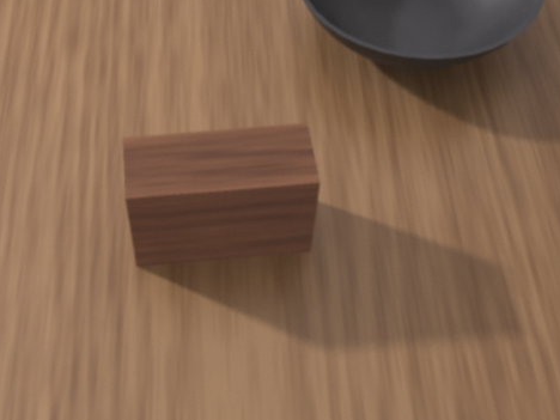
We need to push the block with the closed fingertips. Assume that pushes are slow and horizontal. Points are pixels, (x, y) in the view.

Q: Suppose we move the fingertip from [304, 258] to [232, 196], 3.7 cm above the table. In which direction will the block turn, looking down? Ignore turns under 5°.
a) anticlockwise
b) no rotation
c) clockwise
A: a
